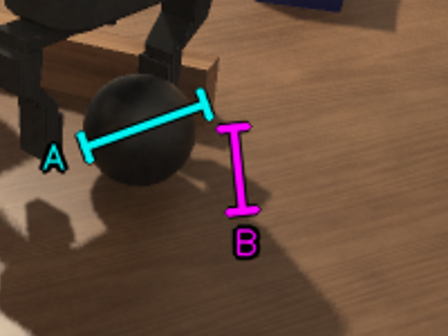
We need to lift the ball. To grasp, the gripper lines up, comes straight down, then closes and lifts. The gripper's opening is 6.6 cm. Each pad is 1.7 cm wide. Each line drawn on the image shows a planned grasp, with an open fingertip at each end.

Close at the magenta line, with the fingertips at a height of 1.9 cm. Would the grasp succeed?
No
